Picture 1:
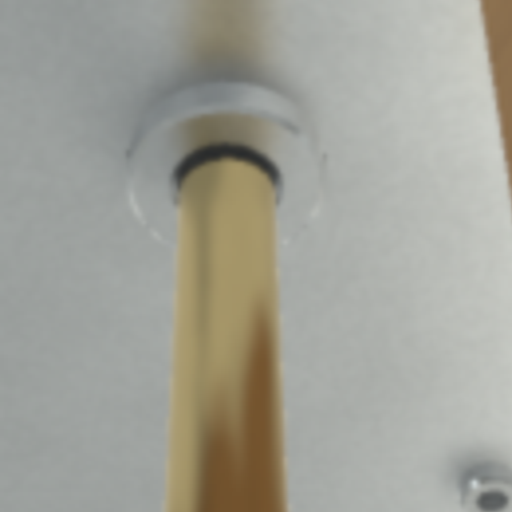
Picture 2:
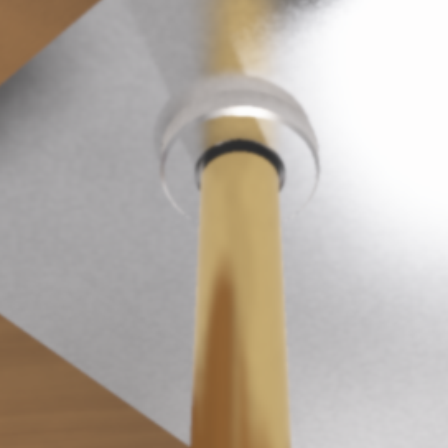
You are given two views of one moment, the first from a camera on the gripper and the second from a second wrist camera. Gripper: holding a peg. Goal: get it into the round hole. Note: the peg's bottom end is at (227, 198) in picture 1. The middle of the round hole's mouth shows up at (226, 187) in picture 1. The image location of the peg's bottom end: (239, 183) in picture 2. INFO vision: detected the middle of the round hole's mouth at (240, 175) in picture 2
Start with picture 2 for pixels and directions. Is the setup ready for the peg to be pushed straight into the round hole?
Yes. It's lined up and straight, so guide it straight in.
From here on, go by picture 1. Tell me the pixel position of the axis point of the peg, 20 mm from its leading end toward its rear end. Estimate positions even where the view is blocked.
(226, 433)
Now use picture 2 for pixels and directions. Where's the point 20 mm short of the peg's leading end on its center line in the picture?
(240, 371)
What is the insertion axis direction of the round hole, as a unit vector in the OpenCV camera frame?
[0.00, -0.47, 0.88]
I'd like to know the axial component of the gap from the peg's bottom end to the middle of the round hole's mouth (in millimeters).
1.1 mm
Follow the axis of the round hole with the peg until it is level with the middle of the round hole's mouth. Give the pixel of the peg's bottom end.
(239, 174)
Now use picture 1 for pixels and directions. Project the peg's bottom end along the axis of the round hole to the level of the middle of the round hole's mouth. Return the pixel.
(227, 187)
